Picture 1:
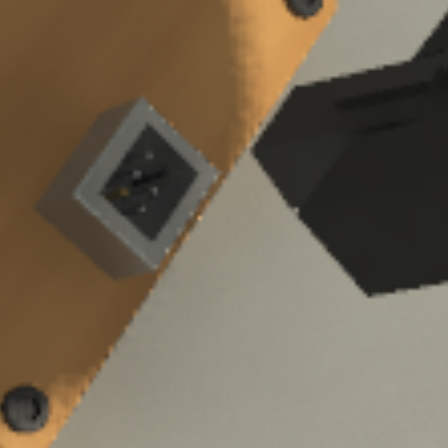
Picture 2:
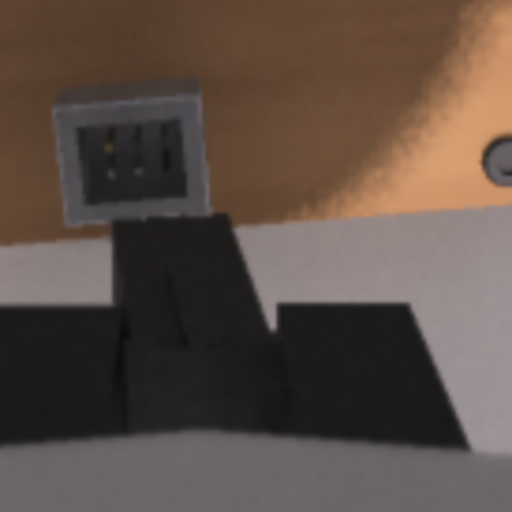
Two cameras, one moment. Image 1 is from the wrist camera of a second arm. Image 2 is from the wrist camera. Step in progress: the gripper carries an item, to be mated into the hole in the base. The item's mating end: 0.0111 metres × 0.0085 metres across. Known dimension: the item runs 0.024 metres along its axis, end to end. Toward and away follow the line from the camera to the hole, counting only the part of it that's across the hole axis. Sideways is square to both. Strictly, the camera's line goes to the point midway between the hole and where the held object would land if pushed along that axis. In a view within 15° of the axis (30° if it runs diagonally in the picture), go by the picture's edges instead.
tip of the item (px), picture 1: [290, 148]
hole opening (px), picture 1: [150, 182]
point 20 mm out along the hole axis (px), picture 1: [239, 154]
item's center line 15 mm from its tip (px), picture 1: [391, 128]
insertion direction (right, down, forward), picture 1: [-0.65, 0.02, 0.76]
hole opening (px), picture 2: [132, 162]
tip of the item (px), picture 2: [169, 255]
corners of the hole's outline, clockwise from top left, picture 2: [75, 127], [180, 117], [188, 196], [84, 205]
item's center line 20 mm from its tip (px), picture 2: [198, 366]
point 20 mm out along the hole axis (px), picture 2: [123, 214]
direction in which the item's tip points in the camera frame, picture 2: [-0.10, -0.41, 0.91]
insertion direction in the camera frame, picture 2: [0.03, -0.26, 0.96]
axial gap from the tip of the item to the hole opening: 21.9 mm
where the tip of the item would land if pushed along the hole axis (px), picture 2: [172, 193]
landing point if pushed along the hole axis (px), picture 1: [189, 179]
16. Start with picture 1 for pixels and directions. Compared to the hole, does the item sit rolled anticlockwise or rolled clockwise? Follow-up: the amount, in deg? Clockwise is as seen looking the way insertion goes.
clockwise, 4.5°
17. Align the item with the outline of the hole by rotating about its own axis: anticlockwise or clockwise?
anticlockwise
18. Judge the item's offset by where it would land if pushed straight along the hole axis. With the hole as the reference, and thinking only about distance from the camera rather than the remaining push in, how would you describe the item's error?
Further from the camera than the target
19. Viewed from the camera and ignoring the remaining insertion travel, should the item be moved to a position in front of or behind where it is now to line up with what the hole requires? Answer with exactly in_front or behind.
in_front
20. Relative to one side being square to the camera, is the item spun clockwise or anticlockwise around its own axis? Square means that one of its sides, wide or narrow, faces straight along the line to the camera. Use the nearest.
anticlockwise
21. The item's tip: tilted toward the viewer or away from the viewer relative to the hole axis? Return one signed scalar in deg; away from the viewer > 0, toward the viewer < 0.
-11.1
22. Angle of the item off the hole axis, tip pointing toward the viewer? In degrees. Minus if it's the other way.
11.1
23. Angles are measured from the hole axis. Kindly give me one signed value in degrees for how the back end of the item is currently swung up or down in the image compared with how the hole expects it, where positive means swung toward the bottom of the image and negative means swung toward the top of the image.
+4.5°
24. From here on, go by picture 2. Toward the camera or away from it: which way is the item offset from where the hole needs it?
Away
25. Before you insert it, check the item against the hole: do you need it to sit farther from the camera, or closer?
Closer
